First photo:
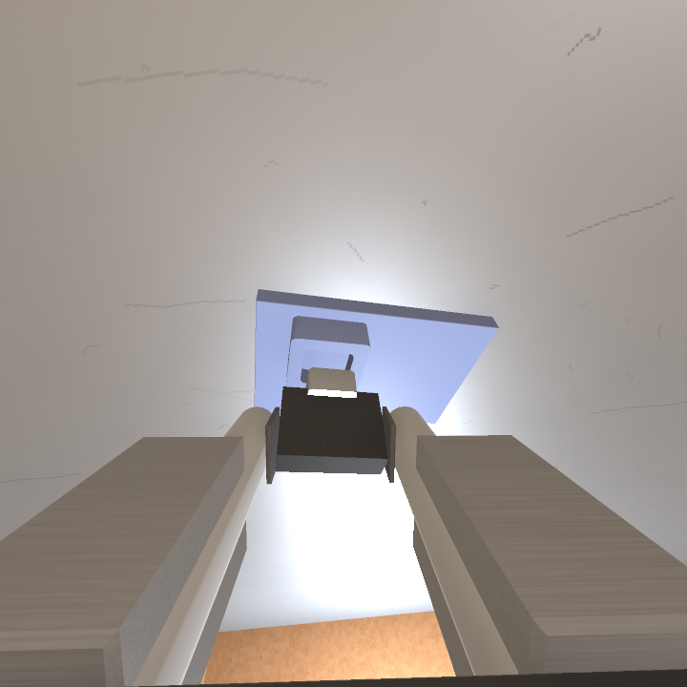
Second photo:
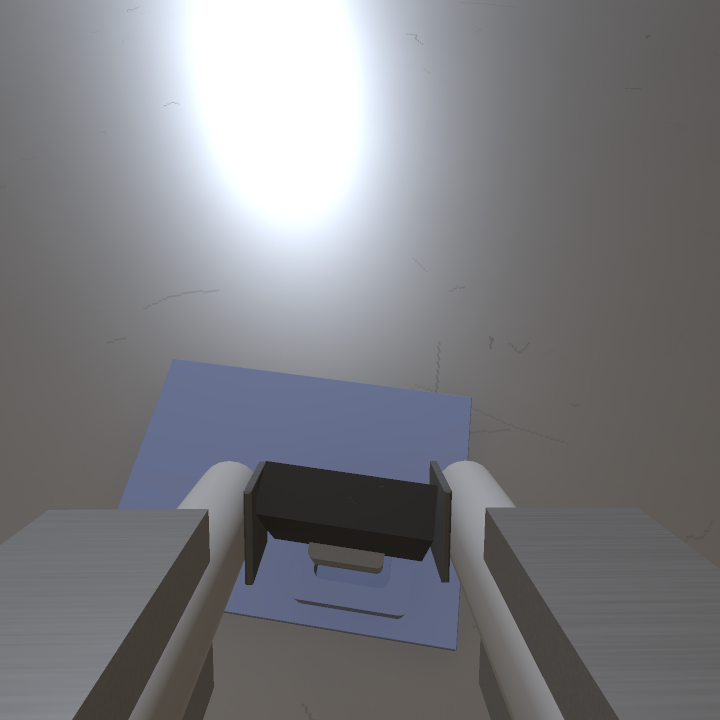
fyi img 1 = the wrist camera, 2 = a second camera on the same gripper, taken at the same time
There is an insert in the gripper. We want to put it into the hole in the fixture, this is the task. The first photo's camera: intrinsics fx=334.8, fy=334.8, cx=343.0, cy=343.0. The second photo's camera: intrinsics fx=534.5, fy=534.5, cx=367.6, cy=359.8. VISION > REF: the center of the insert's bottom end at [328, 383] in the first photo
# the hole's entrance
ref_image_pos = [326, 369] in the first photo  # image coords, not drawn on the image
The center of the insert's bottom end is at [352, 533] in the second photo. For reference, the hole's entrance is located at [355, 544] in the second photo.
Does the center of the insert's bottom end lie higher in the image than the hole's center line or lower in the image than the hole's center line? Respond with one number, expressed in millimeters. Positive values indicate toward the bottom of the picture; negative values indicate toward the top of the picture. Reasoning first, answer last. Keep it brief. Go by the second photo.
Tip at [352, 533], hole at [355, 544]
Gap along the axis ≈ 6.0 mm
Pushed straight in, it lands at [352, 537]
Its miss has a component of 6.4 px toward the top of the picture
Scale that way ≈ 3.99 px/mm
Offset = 6.4 / 3.99 = 1.6 mm
Answer: -1.6
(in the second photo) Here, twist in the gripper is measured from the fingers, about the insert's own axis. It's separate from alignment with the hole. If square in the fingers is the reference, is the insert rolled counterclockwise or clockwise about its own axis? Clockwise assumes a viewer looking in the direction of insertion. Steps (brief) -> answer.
Across its tip, its midline runs from [319, 528] to [384, 538]
Square in the fingers, that would run from [319, 533] to [385, 532]
So it's rolled about 9° clockwise
Answer: Clockwise
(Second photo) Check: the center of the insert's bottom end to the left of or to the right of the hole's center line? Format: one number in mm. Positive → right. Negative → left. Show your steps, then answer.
Tip at [352, 533], hole at [355, 544]
Gap along the axis ≈ 6.0 mm
Pushed straight in, it lands at [352, 537]
Its miss has a component of 3.1 px left
Scale that way ≈ 3.84 px/mm
Offset = 3.1 / 3.84 = 0.8 mm
Answer: -0.8
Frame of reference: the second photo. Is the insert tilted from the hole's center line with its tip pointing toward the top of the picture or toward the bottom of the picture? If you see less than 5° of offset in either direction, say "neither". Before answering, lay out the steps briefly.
Tip at [352, 533]
30 mm back along its center line: [347, 504]
If it were straight, that would be at [347, 503]
The difference has a component of 0.9 px toward the bottom of the picture
At about 4.97 px/mm, that's 0.9 / 4.97 = 0.2 mm
Its tail end leans asin(0.2 / 30) = 0° that way
Answer: neither
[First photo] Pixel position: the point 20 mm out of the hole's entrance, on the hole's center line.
[327, 410]
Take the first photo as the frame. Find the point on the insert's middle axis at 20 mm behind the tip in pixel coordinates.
[330, 427]
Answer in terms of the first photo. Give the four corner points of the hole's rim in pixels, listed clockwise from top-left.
[304, 349], [354, 354], [345, 386], [299, 382]
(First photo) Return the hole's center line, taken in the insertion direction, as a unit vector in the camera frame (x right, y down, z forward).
[-0.06, -0.69, 0.72]
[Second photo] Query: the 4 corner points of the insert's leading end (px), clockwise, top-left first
[325, 495], [388, 505], [380, 573], [313, 562]
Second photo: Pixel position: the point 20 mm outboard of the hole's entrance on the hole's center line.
[353, 527]
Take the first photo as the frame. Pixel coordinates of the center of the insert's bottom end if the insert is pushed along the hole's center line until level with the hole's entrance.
[328, 371]
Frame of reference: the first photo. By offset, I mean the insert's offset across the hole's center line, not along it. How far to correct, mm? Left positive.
0.8 mm
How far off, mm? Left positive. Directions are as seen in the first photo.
-0.8 mm
